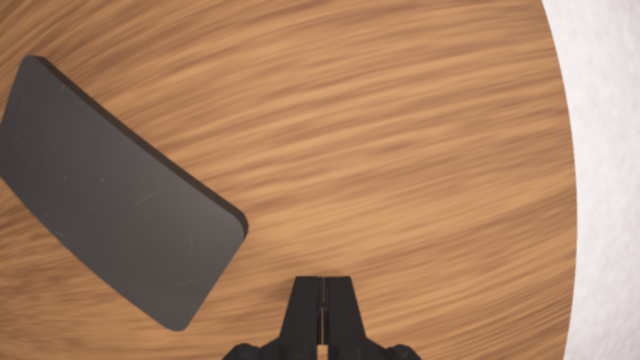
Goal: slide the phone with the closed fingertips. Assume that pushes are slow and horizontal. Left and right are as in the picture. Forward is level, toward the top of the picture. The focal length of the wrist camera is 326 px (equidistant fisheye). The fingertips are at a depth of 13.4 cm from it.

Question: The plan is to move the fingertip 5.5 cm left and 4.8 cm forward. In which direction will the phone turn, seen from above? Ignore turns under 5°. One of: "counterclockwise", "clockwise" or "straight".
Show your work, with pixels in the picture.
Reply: The push goes from (323, 293) to (186, 184).
In the picture, it goes mostly left.
The center of mass is at (88, 189).
The push's line passes above the center of mass.
Pushing left, above the center of mass, turns it counterclockwise.
Answer: counterclockwise
